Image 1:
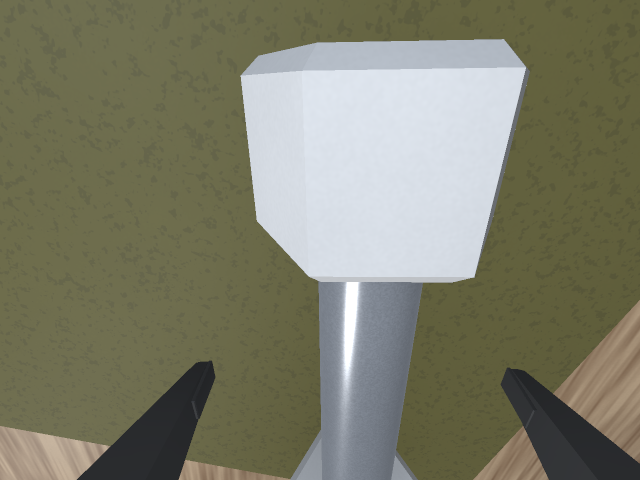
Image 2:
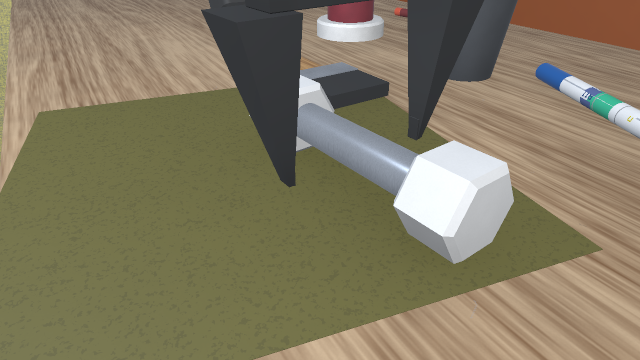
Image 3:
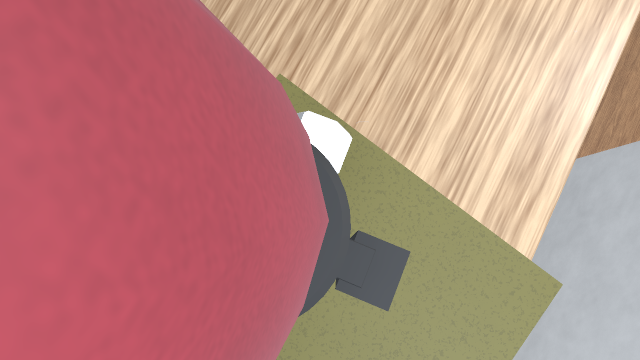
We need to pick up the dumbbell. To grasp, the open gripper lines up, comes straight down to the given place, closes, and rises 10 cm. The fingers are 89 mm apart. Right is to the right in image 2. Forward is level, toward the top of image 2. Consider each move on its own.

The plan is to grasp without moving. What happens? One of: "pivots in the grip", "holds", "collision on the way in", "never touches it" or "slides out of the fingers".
holds

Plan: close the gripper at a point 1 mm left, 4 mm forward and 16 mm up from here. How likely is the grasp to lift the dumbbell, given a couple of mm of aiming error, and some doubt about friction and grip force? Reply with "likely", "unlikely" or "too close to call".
unlikely

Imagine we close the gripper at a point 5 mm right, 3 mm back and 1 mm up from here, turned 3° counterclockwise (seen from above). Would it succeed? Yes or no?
Yes

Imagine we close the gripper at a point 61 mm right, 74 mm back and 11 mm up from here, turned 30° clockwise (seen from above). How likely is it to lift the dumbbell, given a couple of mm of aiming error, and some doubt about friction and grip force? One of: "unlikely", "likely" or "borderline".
unlikely

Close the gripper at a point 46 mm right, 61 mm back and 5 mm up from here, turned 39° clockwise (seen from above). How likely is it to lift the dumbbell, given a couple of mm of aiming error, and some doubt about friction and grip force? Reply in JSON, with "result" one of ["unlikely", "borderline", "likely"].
{"result": "unlikely"}

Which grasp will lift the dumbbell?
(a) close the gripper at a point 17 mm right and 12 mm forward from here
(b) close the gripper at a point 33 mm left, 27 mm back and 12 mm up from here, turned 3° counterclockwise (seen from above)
(a)

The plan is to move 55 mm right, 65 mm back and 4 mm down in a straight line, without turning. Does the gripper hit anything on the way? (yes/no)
no
